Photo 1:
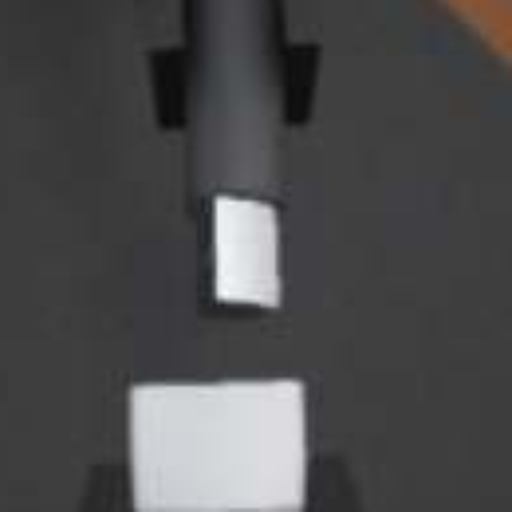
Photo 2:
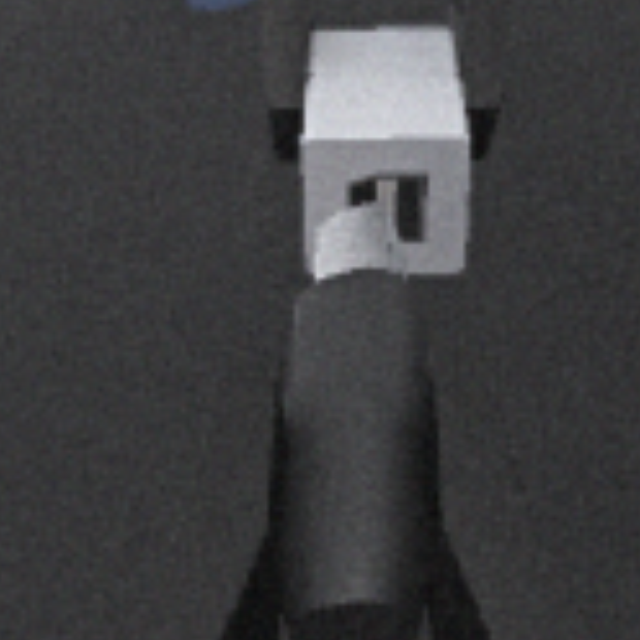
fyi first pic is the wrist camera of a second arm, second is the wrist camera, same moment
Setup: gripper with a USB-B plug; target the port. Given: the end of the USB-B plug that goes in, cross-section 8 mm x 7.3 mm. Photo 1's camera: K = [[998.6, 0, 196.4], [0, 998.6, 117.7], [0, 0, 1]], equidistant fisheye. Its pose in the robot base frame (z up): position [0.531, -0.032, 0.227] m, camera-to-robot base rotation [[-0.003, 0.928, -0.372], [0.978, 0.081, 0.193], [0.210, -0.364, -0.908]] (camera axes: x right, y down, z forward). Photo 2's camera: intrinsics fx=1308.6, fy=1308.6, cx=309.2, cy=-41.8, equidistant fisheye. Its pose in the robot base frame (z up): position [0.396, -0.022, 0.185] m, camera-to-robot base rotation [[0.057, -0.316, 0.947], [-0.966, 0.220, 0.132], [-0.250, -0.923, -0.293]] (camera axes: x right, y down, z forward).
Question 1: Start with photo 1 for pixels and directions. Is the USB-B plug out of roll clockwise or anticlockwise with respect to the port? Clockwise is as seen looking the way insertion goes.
Anticlockwise
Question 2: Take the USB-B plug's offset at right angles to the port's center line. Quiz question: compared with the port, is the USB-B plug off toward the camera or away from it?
Toward it
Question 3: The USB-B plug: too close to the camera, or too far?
Too close
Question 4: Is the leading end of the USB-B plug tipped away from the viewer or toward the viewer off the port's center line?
Away
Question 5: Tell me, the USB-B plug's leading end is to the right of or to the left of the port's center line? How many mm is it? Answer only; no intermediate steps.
Right, 2.8 mm
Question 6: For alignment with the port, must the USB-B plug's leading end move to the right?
No
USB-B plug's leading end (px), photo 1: (238, 311)
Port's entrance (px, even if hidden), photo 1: (216, 404)
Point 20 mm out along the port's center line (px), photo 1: (211, 239)
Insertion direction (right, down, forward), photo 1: [0.02, 0.88, -0.48]
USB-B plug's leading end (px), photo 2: (361, 238)
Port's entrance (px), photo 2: (386, 208)
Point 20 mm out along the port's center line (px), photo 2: (390, 331)
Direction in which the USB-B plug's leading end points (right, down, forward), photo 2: [0.04, -0.40, 0.92]
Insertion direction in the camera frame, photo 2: [0.03, -0.43, 0.90]
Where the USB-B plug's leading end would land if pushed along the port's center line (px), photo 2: (360, 182)
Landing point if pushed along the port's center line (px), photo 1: (241, 396)
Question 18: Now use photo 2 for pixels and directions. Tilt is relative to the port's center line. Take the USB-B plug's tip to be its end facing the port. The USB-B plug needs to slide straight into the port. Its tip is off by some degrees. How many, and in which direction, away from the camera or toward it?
2 degrees, away from the camera.
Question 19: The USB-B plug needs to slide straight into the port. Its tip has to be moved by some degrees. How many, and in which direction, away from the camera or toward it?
2 degrees, toward the camera.
